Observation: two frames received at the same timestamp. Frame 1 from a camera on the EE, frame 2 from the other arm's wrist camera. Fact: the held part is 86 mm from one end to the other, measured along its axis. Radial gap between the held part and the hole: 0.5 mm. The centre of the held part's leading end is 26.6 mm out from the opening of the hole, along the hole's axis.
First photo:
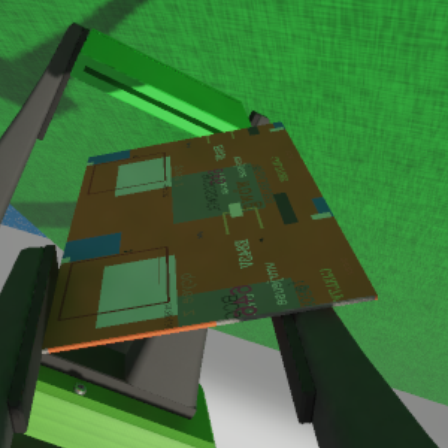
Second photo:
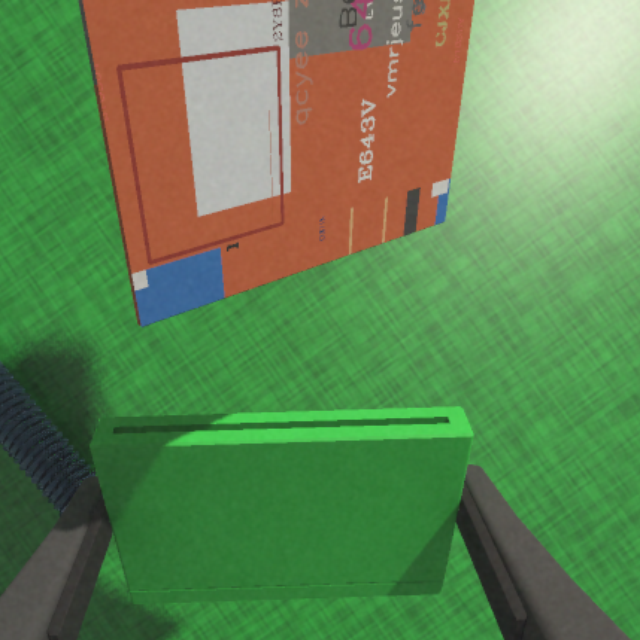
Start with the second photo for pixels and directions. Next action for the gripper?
Twist the held part 37.2° clockwise, as seen from its tail end. Shift the held part 5.1 mm left and 0.9 mm to the near side. Then slide it straight in.
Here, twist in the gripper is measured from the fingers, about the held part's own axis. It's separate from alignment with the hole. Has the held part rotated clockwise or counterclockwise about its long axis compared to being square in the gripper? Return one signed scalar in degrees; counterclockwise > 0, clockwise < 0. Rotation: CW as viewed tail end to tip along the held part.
9.7
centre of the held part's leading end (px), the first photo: (184, 140)
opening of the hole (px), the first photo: (165, 107)
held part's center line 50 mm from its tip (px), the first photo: (193, 222)
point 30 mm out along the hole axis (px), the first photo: (166, 139)
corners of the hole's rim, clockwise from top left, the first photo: (87, 66), (242, 140), (239, 145), (84, 72)
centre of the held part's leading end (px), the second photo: (313, 266)
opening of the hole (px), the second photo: (281, 425)
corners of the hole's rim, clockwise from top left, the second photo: (117, 426), (444, 416), (447, 423), (115, 433)
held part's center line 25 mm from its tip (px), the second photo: (314, 57)
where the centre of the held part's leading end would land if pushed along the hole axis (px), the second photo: (312, 421)
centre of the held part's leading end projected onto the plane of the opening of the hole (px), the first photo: (181, 112)
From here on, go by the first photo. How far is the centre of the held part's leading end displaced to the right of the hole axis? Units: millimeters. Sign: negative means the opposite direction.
4.8
